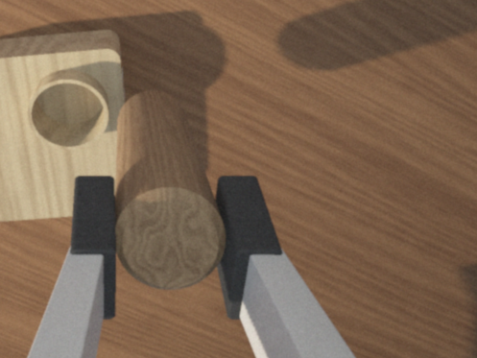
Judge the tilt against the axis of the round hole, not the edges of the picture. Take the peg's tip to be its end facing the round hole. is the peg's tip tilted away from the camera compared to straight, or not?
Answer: yes

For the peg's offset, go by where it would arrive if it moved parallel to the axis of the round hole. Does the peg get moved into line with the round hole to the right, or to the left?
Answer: left

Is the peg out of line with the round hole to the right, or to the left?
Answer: right

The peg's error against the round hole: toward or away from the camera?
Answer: Toward
